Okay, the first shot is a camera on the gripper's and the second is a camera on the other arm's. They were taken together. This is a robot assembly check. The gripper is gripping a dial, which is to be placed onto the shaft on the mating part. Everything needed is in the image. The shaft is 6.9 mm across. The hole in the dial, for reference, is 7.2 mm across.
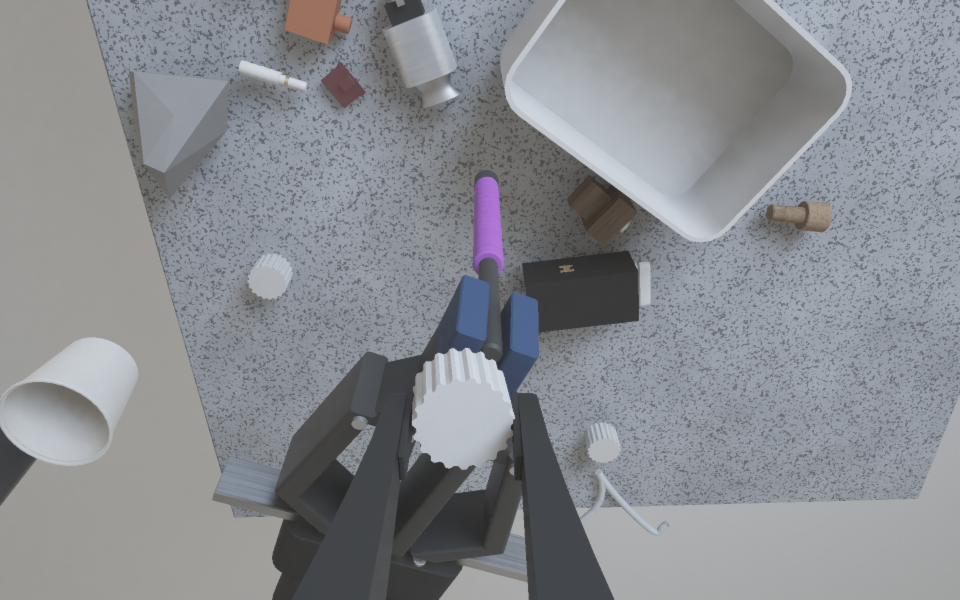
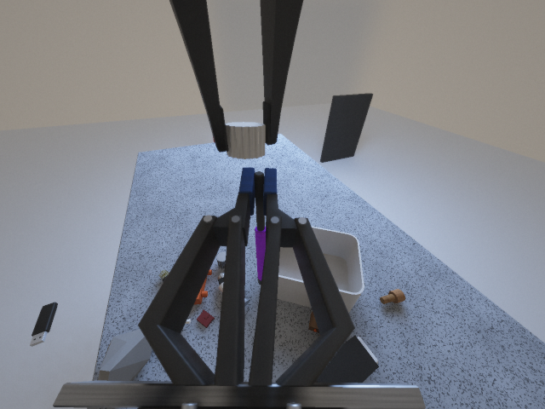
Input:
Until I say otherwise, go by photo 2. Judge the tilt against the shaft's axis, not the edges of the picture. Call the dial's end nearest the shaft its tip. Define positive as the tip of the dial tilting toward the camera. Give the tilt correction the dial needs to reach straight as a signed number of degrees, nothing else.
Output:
-11
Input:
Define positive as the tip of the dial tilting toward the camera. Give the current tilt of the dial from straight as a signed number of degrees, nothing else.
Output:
11
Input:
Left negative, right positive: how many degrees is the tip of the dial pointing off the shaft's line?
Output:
-2°
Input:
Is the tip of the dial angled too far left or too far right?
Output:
Too far left
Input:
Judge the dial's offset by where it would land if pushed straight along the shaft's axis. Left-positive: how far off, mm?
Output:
7.5 mm
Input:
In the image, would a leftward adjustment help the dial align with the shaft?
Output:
No
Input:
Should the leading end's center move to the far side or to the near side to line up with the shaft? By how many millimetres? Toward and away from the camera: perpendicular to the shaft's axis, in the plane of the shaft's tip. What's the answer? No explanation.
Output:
2.6 mm to the far side
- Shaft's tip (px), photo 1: (490, 355)
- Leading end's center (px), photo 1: (459, 390)
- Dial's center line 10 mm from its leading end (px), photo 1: (462, 409)
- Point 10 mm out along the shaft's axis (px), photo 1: (490, 376)
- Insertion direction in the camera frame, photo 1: [0.00, -0.49, 0.87]
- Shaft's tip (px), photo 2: (258, 173)
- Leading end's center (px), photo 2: (246, 154)
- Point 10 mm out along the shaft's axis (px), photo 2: (258, 159)
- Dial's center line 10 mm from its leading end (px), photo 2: (245, 137)
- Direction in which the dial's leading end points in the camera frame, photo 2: [-0.02, 0.88, 0.47]
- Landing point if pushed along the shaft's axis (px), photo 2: (247, 175)
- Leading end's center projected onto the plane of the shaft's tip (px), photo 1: (461, 356)
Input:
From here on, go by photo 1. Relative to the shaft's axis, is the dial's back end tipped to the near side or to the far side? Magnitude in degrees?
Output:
10° to the near side
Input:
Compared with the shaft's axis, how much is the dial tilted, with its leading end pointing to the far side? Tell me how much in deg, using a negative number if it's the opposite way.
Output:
10
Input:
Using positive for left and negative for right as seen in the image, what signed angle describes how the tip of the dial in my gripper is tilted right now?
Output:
5°
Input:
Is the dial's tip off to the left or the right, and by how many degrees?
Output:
The left, 5°
